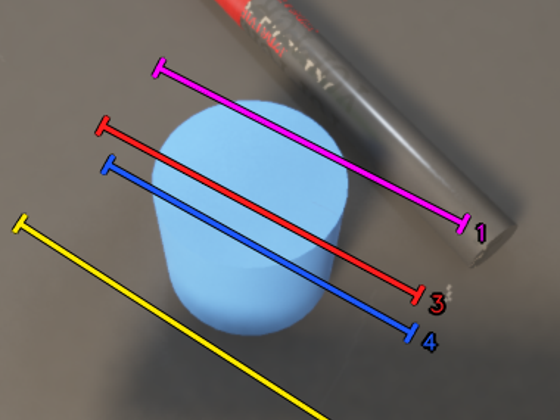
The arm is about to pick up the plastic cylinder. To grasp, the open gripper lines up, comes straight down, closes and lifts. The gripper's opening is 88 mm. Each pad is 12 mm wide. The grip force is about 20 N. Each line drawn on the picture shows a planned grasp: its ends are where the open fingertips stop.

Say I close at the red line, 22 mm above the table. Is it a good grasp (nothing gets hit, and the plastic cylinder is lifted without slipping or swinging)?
Yes.
